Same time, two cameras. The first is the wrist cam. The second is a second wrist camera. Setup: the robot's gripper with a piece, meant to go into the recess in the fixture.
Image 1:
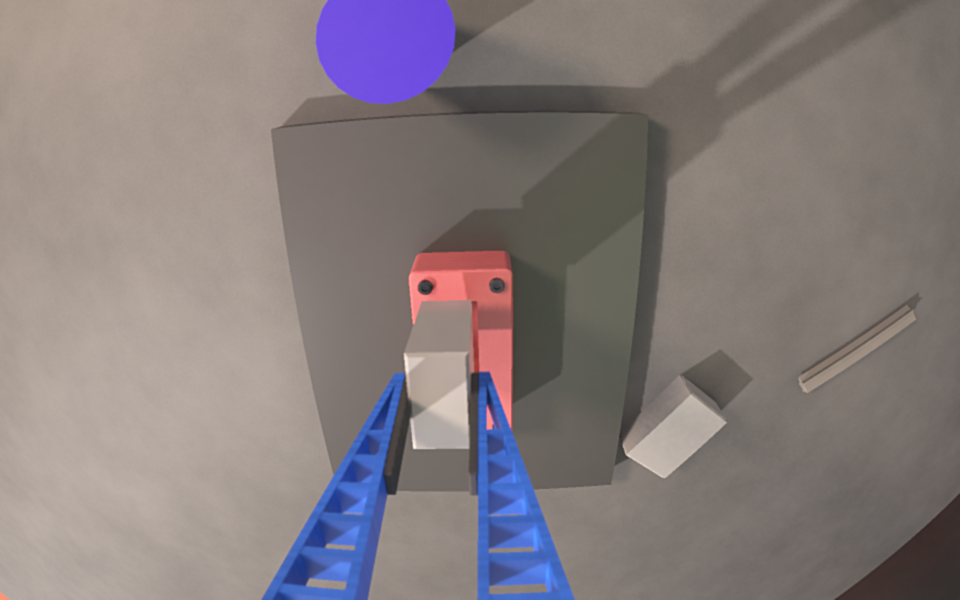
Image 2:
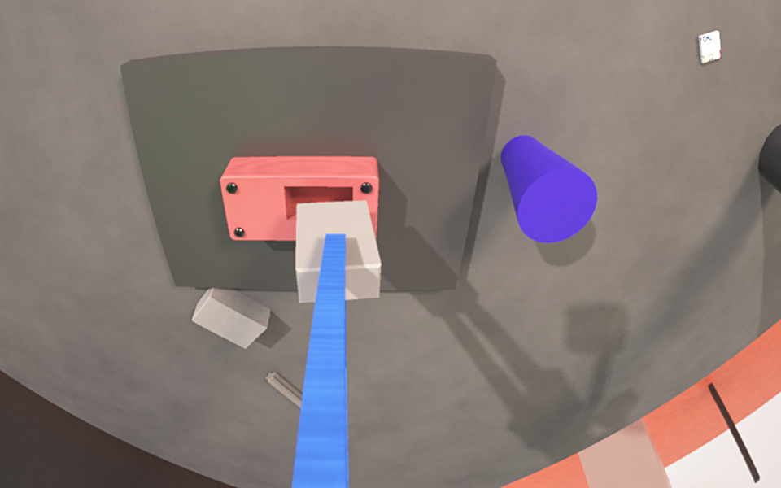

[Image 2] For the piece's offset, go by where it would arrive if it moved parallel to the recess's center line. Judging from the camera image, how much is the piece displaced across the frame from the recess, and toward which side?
6.4 mm toward the right
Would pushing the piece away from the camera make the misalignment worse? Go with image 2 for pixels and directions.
No
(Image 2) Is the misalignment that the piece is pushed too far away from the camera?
No
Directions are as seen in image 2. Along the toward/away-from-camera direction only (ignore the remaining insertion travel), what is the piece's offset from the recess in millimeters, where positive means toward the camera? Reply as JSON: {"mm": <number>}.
{"mm": 1.5}
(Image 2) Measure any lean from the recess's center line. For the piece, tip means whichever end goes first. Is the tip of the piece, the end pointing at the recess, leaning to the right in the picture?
No
